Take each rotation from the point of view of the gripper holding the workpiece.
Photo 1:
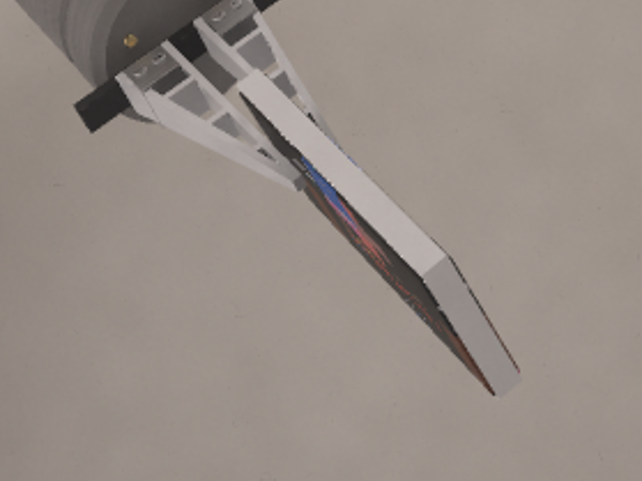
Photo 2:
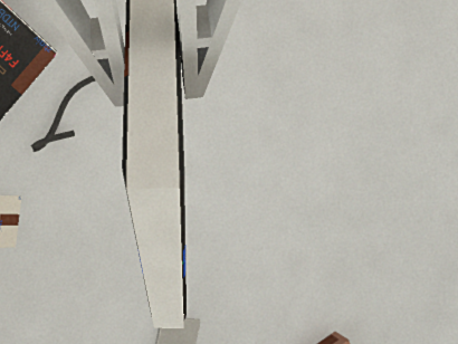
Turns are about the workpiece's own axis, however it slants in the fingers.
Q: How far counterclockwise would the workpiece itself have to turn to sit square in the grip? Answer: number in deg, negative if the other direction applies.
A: 5
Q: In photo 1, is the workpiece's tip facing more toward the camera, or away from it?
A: Toward
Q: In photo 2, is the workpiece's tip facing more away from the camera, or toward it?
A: Away
